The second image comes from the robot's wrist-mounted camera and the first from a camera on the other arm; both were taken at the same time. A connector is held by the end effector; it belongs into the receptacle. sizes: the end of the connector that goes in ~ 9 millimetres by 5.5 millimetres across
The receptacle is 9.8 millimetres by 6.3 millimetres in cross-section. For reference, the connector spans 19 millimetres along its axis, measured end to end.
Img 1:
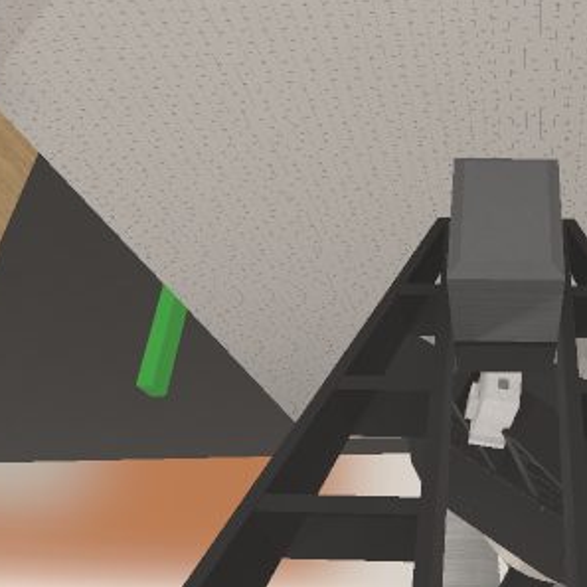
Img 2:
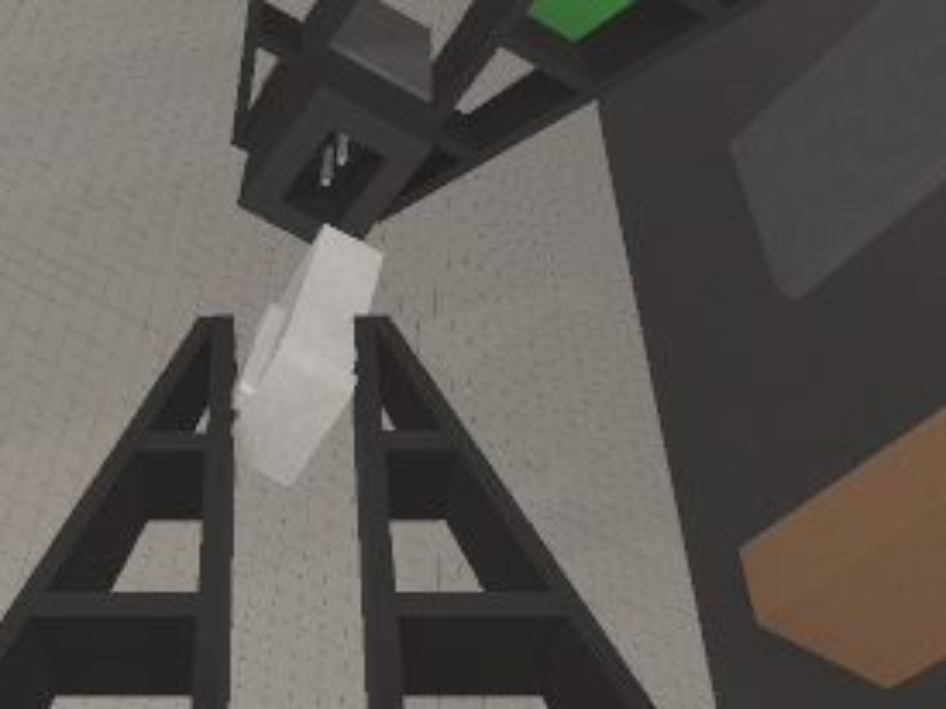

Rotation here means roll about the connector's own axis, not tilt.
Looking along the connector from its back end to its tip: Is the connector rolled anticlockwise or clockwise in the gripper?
Clockwise
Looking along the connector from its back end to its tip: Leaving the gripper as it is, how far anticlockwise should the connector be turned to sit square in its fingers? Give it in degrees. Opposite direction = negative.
26
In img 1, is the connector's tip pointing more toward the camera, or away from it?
Toward
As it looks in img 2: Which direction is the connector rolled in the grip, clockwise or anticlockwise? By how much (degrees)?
Clockwise, 26°
